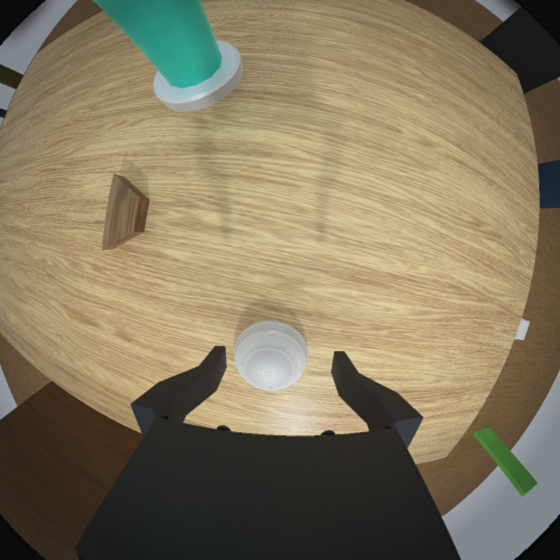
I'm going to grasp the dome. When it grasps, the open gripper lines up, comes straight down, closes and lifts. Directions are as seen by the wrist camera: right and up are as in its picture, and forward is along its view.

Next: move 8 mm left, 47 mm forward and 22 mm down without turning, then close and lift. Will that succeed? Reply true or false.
false

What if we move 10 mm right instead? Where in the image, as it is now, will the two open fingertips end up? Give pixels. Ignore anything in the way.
(242, 358) and (347, 361)

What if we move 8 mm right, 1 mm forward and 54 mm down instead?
(243, 426) and (337, 428)

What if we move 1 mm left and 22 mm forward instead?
(232, 347) and (325, 351)

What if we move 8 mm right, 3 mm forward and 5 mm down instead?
(239, 363) and (342, 366)
